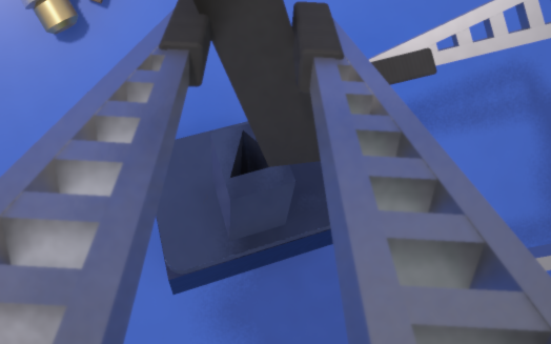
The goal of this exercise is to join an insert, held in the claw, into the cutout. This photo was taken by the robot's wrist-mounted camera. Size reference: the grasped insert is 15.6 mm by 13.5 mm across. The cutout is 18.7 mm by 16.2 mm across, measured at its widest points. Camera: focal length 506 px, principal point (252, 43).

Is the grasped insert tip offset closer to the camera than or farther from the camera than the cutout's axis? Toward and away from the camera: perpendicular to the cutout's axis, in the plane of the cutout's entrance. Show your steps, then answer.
Tip at (300, 149), cutout at (251, 156)
Gap along the axis ≈ 44.4 mm
Pushed straight in, it lands at (284, 216)
Its miss has a component of 53.4 px closer to the camera
Scale that way ≈ 2.88 px/mm
Offset = 53.4 / 2.88 = 18.5 mm
Answer: closer
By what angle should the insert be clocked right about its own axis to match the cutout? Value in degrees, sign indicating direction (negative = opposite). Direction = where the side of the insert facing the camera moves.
+20
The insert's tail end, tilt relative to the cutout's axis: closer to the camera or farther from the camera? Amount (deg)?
farther, 6 deg
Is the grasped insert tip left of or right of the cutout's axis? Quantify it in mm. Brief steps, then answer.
Tip at (300, 149), cutout at (251, 156)
Gap along the axis ≈ 44.4 mm
Pushed straight in, it lands at (284, 216)
Its miss has a component of 40.9 px right
Scale that way ≈ 3.06 px/mm
Offset = 40.9 / 3.06 = 13.4 mm
Answer: right, 13.4 mm
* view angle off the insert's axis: 37 deg
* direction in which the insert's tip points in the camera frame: [0.28, 0.72, 0.64]
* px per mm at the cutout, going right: 2.9
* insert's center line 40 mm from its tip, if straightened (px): (324, 46)
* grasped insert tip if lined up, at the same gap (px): (258, 80)
